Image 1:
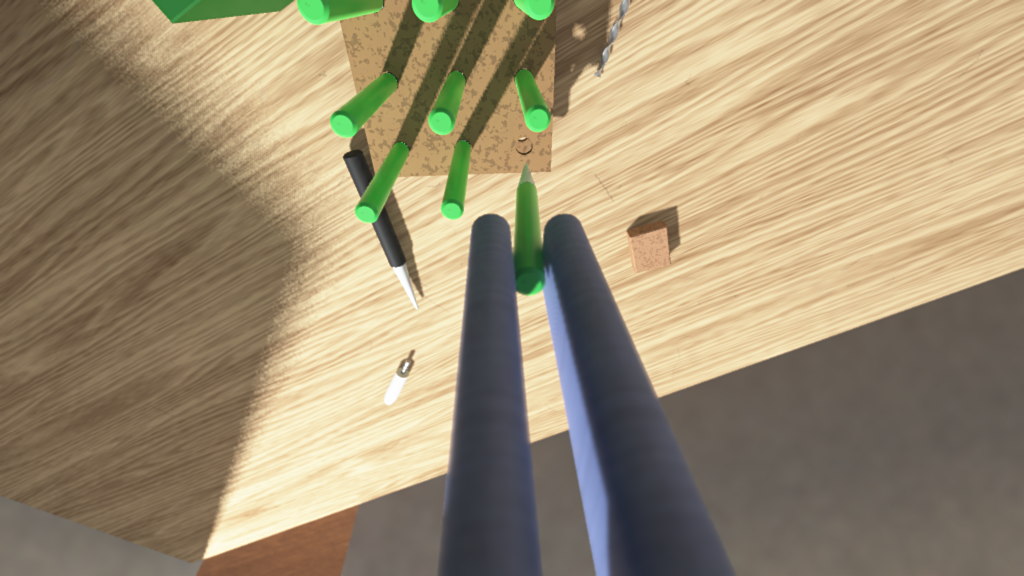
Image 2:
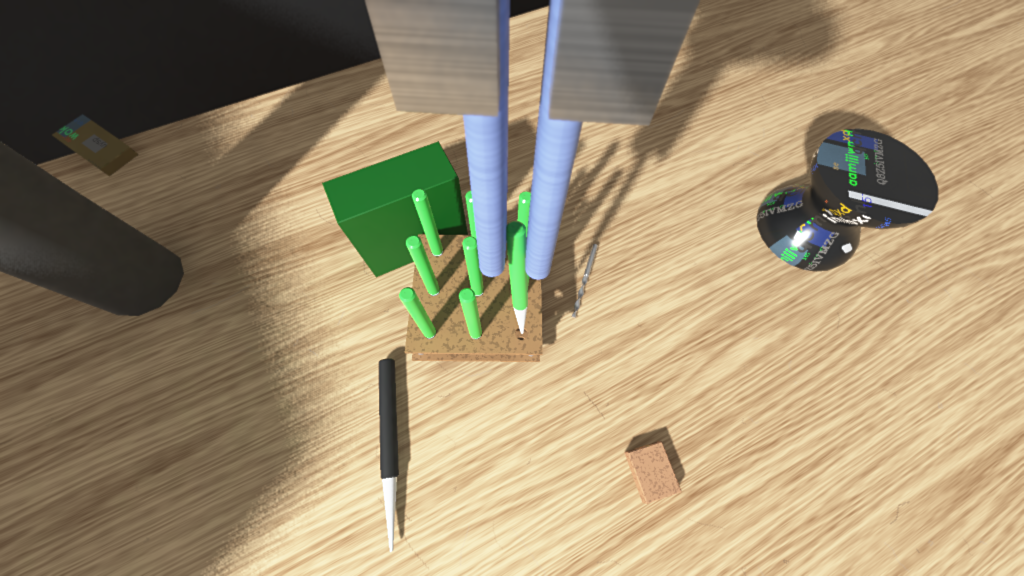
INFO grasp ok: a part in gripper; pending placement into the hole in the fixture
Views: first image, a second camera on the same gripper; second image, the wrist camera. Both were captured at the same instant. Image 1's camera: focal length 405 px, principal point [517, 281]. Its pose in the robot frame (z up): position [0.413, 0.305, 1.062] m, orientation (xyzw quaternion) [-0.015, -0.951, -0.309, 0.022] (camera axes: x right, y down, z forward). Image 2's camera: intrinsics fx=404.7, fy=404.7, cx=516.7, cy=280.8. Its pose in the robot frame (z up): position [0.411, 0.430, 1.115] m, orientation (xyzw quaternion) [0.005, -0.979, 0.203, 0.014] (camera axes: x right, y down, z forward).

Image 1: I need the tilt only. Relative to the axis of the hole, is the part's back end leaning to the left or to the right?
Left
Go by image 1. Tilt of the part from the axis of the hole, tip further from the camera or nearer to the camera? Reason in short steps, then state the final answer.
Tip at [526, 165]
50 mm back along its center line: [527, 206]
If it were straight, that would be at [537, 220]
The difference has a component of 15.5 px nearer to the camera
At about 2.84 px/mm, that's 15.5 / 2.84 = 5.5 mm
Its back end leans asin(5.5 / 50) = 6° that way, so its tip points further from the camera
Final answer: Further
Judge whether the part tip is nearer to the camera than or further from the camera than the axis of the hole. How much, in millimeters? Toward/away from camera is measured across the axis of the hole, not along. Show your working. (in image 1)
Image 1: tip at [526, 165], hole at [524, 146]
Image 2: tip at [522, 332], hole at [521, 333]
Let g be the gap along the axis, d the offset away from image 1's camera, and s the offset to the right in image 1
s ≈ -0.8 mm
In image 1 it looks 7.5 mm out along the axis: 0.31 g + 0.95 d + 0.01 s = 7.5
In image 2 it looks 0.7 mm out along the axis: 0.28 g - 0.91 d + 0.31 s = 0.7
Solving: g = 14.1 mm, d = 3.3 mm
Final answer: 3.3 mm further
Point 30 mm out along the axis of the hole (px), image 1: [529, 171]
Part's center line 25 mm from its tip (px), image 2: [521, 313]
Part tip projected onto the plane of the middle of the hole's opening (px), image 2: [521, 339]
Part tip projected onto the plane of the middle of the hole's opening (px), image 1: [523, 153]
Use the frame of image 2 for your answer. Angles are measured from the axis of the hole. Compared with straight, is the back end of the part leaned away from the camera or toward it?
Away from the camera
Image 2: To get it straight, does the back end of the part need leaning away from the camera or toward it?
Toward the camera
